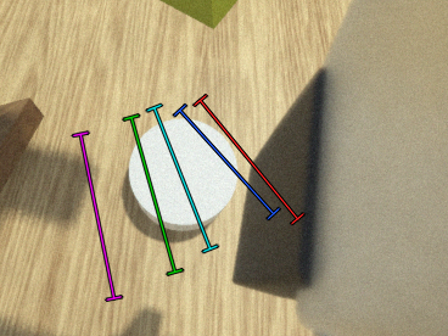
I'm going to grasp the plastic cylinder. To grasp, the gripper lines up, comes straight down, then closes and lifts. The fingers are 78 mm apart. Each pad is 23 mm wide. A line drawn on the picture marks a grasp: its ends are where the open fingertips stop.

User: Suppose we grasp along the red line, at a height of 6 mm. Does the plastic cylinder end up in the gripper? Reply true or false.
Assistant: false
